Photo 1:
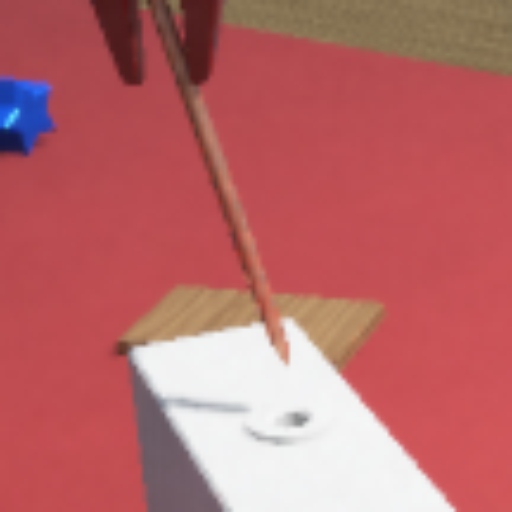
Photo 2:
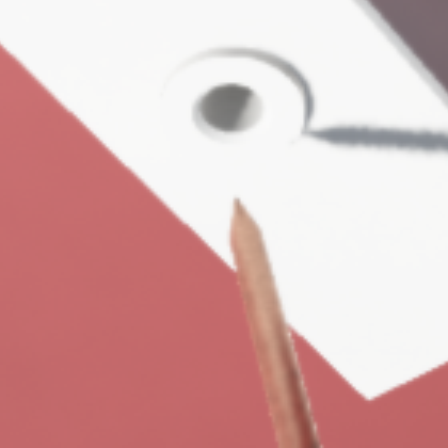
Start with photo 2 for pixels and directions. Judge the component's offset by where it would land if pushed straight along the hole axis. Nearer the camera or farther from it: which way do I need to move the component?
Nearer the camera.
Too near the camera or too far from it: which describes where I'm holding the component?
Too far from it.
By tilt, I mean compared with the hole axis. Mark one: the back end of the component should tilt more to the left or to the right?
left
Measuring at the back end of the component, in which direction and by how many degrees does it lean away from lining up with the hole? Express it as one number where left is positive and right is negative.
-16°
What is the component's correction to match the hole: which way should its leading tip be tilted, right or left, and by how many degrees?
Right, 16 degrees
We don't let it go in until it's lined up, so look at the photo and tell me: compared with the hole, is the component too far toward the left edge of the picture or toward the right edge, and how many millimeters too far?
Toward the right edge, 1.3 mm
